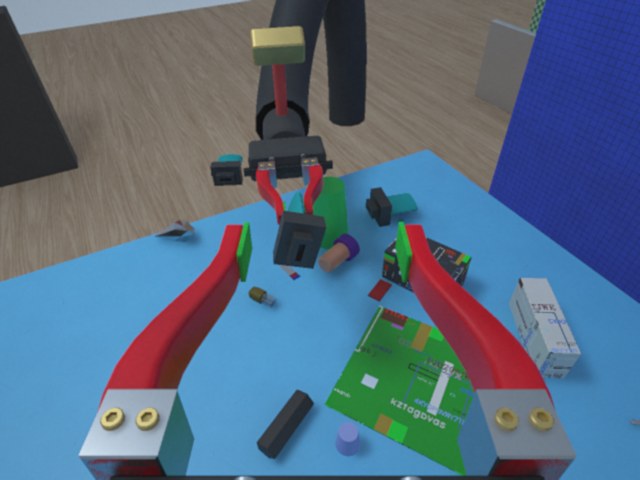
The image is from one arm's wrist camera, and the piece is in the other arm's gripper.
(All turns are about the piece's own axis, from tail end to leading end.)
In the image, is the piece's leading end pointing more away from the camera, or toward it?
toward
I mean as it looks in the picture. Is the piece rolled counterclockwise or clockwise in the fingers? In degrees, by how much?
clockwise, 16.6°
